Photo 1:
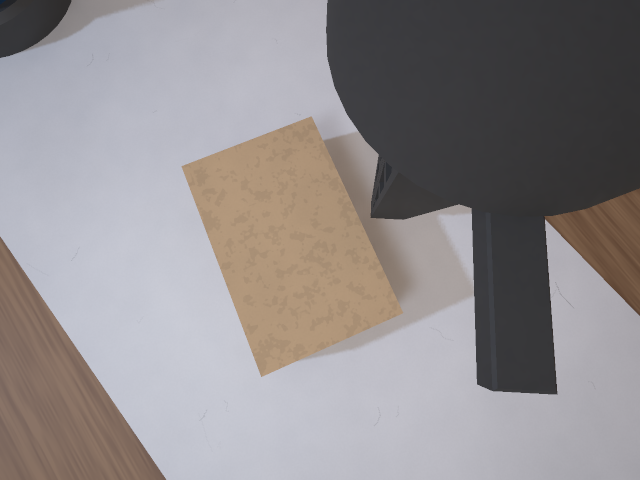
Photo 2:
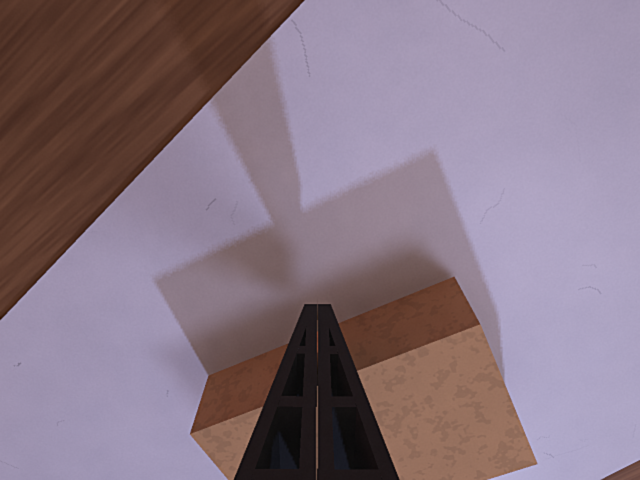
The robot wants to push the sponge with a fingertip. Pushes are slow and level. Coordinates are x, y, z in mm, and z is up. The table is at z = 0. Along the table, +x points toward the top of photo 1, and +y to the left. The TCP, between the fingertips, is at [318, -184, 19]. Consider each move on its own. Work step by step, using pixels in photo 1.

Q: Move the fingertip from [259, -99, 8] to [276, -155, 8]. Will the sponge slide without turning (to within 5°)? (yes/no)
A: Center of mass: [290, 243]
Path: [199, 343] to [323, 305]
Looking along the push, its line passes 31 mm right of the center of mass.
Pushing on the right turns it counterclockwise.
Answer: no

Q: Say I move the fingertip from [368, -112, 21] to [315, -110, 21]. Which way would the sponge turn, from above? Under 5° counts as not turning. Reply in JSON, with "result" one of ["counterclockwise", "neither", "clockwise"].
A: Center of mass: [290, 243]
Path: [232, 108] to [222, 216]
Looking along the push, its line passes 30 mm right of the center of mass.
Pushing on the right turns it counterclockwise.
Answer: {"result": "counterclockwise"}

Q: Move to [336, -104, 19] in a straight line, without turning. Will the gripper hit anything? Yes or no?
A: Path of the gripper's tip: [387, 210] to [214, 172]
Height above the table: 19 mm to 19 mm
After 7 mm, a finger hits the sponge at [355, 212].
Answer: Yes

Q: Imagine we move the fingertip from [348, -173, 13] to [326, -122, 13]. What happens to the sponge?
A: Center of mass: [290, 243]
Path: [360, 155] to [253, 198]
Looking along the push, its line passes 27 mm right of the center of mass.
Pushing on the right turns it counterclockwise.
Answer: It slides, and turns counterclockwise by about 40° (seen from above).

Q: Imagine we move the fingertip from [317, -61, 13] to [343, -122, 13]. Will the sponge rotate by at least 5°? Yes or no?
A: Center of mass: [290, 243]
Path: [121, 216] to [256, 163]
Looking along the push, its line passes 43 mm left of the center of mass.
Pushing on the left turns it clockwise.
Answer: Yes

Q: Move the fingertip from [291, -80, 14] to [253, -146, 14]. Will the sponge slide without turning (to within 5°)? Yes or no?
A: Center of mass: [290, 243]
Path: [158, 270] to [304, 360]
Looking along the push, its line passes 41 mm right of the center of mass.
Pushing on the right turns it counterclockwise.
Answer: No
